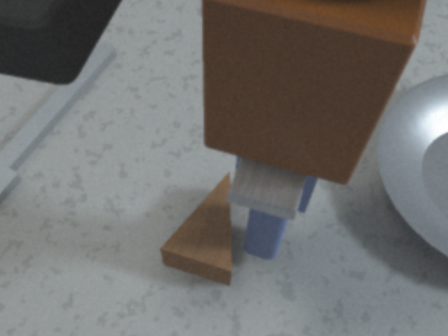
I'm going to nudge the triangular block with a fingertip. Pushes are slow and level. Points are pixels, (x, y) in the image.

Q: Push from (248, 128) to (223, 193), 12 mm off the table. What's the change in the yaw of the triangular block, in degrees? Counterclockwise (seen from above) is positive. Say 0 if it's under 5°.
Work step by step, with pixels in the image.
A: In the image, it goes mostly down.
The center of mass is at (207, 237).
The push's line passes through the center of mass.
Pushing down, through the center of mass, slides it with almost no turn.
Answer: 0
